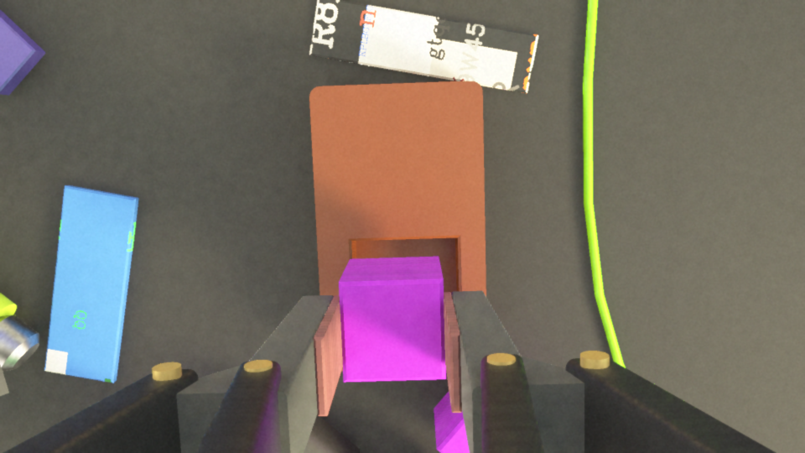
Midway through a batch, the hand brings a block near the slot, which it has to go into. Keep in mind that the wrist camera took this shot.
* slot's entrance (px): (406, 291)
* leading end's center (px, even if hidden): (395, 300)
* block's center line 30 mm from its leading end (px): (392, 330)
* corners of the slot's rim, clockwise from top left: (351, 241), (457, 238), (460, 341), (356, 344)
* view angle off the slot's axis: 14°
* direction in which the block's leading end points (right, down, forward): [0.01, -0.14, 0.99]
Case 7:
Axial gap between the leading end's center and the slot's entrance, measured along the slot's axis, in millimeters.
Hard to tell when looking along the axis: probably 0 to 15 mm. A side view would settle it.
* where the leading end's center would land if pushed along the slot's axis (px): (396, 292)
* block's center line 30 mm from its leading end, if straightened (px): (392, 330)
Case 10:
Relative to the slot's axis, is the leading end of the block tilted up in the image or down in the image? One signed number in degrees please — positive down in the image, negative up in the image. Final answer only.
0
